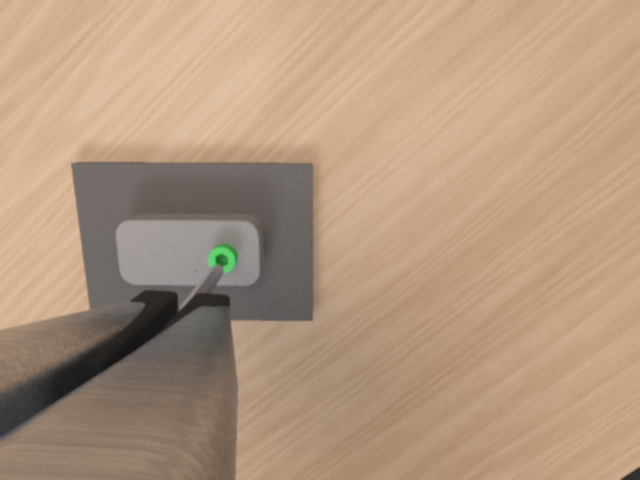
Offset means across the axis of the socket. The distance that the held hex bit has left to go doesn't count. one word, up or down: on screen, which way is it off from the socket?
up
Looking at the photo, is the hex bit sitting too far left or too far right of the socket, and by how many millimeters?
Too far right, 1 mm
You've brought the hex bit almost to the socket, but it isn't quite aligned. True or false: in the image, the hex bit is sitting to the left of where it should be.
False
